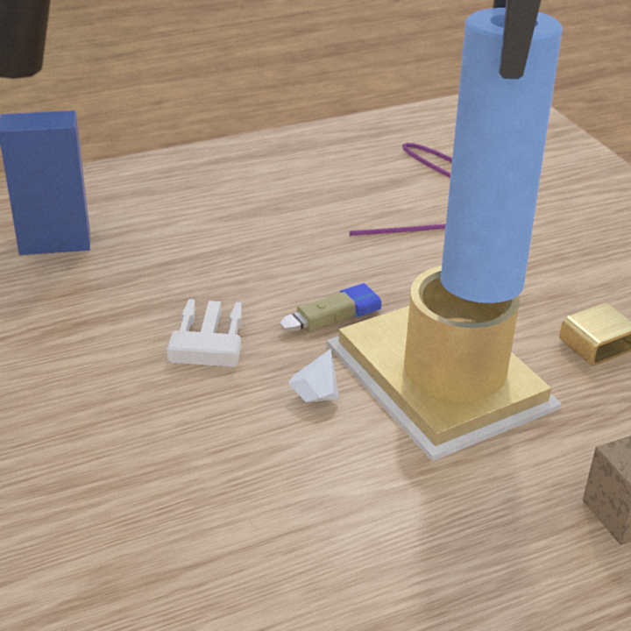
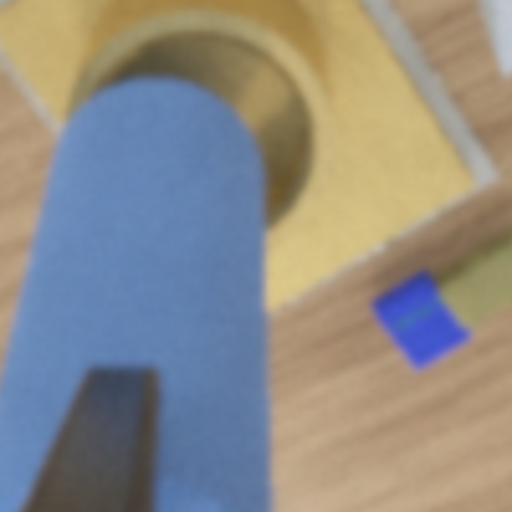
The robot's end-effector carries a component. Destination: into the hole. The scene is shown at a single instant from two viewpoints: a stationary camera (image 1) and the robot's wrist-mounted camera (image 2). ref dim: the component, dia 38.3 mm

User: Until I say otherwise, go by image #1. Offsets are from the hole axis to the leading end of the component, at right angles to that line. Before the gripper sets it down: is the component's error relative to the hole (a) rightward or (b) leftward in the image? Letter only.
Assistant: a
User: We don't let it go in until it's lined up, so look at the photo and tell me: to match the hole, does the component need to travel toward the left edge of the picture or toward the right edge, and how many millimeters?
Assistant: Toward the left edge, 6.8 mm
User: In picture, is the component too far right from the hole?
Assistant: Yes
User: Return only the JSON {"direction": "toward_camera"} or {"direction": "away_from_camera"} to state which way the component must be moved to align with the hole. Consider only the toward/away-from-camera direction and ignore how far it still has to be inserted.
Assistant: {"direction": "toward_camera"}
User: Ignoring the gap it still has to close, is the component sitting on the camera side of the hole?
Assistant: No
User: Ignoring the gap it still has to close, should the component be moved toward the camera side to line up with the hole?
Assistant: Yes
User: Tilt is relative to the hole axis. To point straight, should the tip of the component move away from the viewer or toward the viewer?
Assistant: away
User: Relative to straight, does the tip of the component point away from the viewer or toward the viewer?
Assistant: toward
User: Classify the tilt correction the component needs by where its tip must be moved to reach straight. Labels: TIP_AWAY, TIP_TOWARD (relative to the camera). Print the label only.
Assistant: TIP_AWAY
